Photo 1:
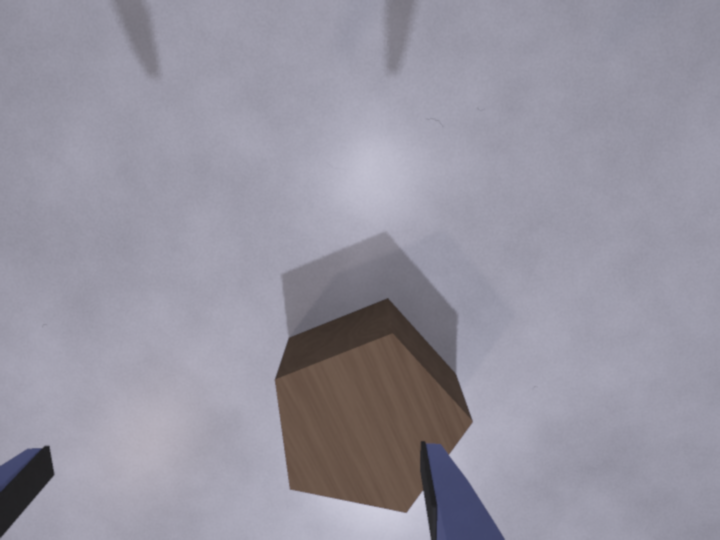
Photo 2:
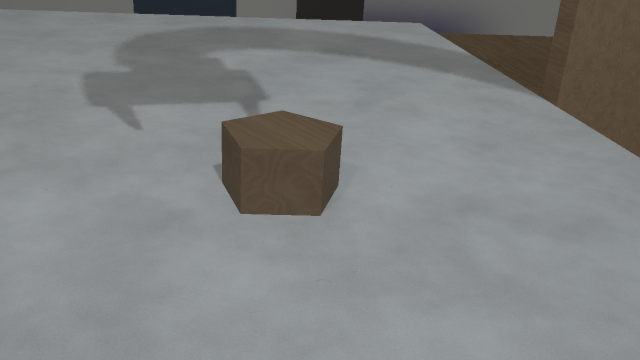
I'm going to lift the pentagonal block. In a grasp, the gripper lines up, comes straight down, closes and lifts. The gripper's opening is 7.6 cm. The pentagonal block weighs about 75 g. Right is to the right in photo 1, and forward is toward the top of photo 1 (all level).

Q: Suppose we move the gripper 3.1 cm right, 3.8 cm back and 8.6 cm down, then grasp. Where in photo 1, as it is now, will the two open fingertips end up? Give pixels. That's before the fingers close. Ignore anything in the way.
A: [271, 414] and [478, 412]

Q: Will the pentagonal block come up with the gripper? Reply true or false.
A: true

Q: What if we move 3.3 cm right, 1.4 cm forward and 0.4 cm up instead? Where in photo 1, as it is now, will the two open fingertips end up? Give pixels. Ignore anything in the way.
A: [204, 406] and [597, 402]

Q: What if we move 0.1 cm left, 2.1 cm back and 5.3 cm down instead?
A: [148, 420] and [398, 417]

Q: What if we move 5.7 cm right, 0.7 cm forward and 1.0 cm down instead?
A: [329, 404] and [676, 400]

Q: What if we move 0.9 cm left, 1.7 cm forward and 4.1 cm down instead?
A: [88, 315] and [372, 311]

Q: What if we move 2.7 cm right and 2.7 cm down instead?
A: [213, 398] and [516, 394]

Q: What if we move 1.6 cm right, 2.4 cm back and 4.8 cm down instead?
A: [202, 436] and [458, 433]
